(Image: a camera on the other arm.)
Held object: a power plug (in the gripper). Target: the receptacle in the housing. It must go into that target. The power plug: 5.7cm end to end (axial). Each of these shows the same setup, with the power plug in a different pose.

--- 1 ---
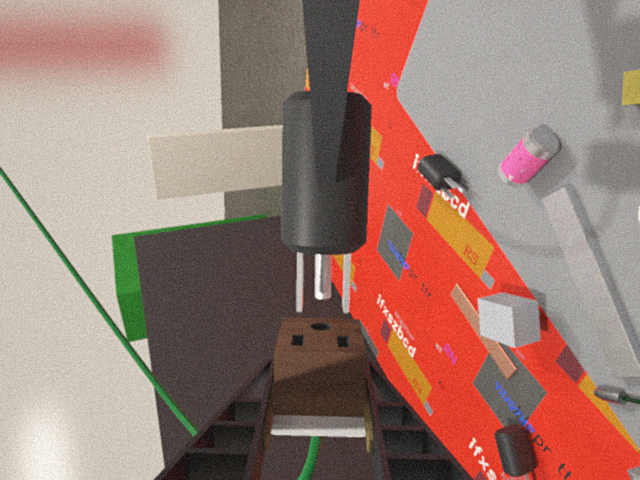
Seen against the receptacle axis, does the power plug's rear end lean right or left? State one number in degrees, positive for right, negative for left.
0
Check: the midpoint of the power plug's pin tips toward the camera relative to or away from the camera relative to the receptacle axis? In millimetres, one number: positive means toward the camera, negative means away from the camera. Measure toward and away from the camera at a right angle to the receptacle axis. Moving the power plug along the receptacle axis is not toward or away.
0
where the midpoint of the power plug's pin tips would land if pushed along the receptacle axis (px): (322, 333)
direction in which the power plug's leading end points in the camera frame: [-0.02, 0.99, 0.17]
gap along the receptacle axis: 9 mm

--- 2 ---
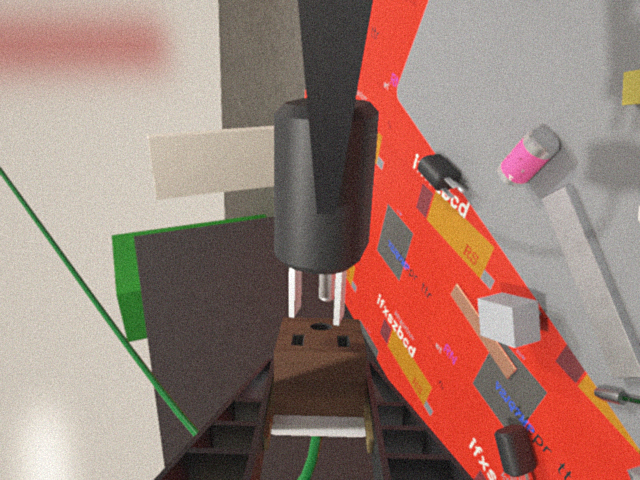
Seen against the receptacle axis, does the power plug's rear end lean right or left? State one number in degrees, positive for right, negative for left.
+1
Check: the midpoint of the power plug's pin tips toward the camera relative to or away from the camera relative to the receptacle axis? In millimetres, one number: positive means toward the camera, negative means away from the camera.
0
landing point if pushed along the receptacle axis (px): (320, 333)
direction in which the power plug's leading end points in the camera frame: [-0.03, 0.93, 0.37]
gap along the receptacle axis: 8 mm

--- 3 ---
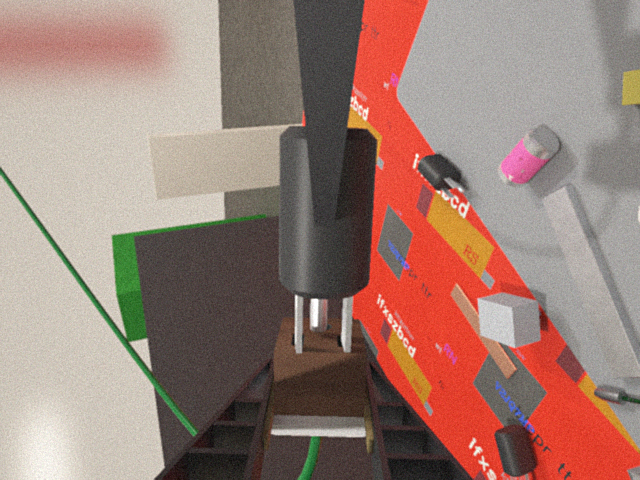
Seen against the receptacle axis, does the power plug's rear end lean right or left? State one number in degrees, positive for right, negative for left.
0
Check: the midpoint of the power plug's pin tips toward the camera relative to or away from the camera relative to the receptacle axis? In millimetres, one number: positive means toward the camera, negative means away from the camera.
+6
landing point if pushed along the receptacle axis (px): (320, 342)
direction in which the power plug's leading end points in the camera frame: [-0.03, 0.97, 0.25]
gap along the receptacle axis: 1 mm

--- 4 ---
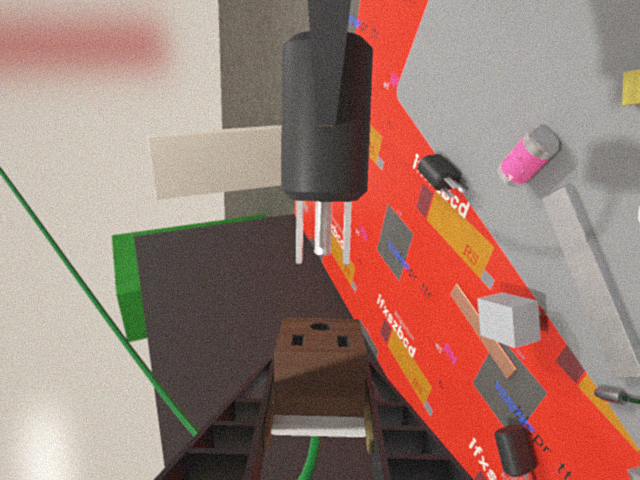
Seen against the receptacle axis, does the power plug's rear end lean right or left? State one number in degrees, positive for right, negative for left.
0
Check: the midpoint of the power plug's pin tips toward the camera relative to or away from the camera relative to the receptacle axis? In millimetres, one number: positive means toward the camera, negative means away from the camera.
0
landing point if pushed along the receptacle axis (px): (320, 333)
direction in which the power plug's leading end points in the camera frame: [-0.02, 0.99, 0.17]
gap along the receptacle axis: 22 mm

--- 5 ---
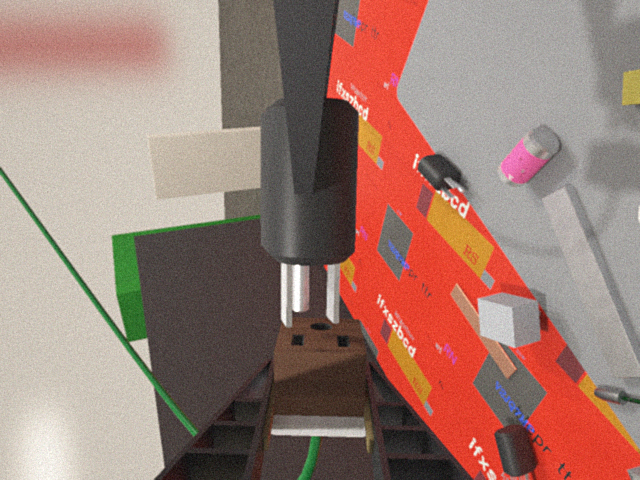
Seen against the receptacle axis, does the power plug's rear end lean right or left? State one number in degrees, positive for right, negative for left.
0
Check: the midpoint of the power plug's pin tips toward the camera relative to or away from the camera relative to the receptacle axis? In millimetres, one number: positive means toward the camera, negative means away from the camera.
+5
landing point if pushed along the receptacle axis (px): (304, 339)
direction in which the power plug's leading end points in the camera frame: [-0.02, 0.99, 0.15]
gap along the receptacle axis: 7 mm
